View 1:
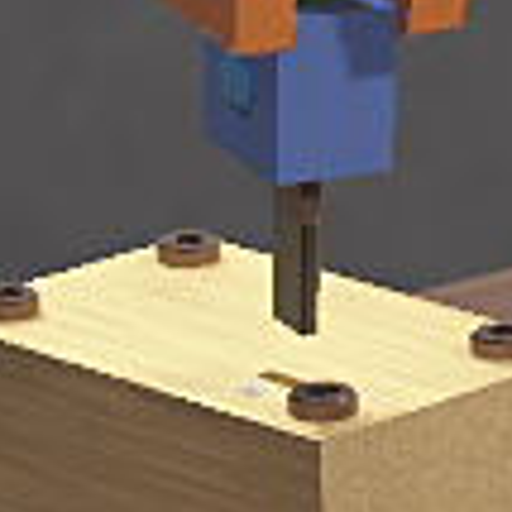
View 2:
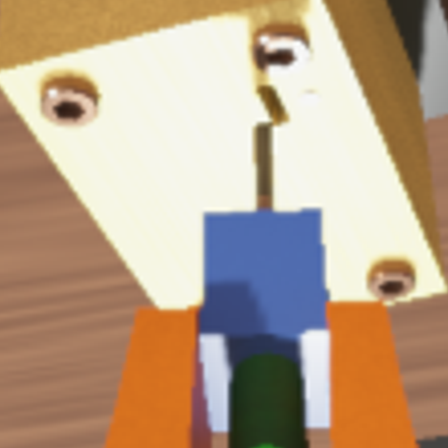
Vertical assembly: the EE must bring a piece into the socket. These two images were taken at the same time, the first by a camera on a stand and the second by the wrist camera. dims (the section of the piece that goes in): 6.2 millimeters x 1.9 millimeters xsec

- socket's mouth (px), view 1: (286, 380)
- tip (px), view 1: (295, 324)
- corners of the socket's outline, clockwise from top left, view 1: (252, 376), (270, 370), (320, 385), (302, 391)
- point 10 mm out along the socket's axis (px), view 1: (282, 269)
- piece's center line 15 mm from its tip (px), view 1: (297, 156)
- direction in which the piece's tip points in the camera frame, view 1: [-0.02, 0.89, 0.45]
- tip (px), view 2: (263, 143)
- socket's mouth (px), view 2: (273, 105)
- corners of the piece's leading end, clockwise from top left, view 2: (252, 121), (272, 121), (274, 163), (255, 164)
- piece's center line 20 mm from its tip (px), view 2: (266, 299)
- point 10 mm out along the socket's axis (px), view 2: (277, 180)
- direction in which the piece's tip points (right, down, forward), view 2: [-0.09, -0.74, 0.66]
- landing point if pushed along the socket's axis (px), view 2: (262, 108)
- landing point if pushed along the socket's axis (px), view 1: (296, 377)
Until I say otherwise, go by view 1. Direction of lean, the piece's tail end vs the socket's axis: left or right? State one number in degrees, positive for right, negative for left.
2
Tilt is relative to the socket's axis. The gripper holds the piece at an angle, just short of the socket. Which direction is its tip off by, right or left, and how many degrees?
Left, 2 degrees
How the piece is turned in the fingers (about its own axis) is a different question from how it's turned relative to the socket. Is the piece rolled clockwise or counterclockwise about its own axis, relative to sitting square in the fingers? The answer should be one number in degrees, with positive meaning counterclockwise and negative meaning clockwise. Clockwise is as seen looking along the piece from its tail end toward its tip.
-1
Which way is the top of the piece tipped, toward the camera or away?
toward
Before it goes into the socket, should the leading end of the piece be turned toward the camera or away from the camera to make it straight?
toward
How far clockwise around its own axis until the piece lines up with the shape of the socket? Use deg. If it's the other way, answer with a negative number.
-17
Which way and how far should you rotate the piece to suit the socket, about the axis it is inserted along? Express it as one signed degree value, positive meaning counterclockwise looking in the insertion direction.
+17°
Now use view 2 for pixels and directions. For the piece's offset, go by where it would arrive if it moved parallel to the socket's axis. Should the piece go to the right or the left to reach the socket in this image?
The right
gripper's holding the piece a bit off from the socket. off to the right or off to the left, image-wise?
to the left
